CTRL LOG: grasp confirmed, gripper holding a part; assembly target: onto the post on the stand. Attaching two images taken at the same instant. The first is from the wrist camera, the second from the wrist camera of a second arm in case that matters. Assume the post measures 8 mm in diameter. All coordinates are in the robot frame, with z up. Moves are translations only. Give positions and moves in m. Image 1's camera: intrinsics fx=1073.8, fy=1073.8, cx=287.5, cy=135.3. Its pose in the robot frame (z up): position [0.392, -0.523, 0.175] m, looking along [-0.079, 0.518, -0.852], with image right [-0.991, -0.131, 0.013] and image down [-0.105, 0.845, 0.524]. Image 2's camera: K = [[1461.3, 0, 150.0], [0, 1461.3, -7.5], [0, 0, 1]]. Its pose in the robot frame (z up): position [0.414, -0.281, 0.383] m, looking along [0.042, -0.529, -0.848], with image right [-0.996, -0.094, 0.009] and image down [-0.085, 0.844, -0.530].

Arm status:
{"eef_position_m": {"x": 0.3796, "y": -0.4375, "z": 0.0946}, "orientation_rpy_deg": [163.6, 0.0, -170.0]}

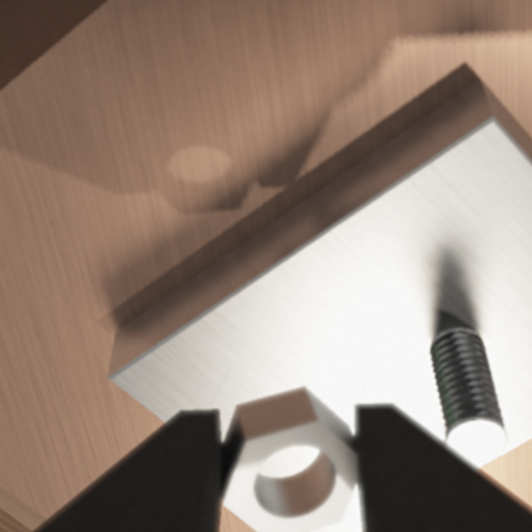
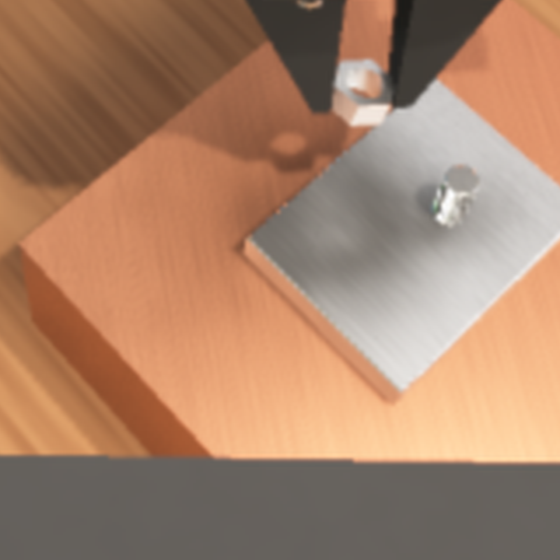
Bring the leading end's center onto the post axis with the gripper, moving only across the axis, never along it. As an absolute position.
{"x": 0.3540, "y": -0.4269, "z": 0.0946}
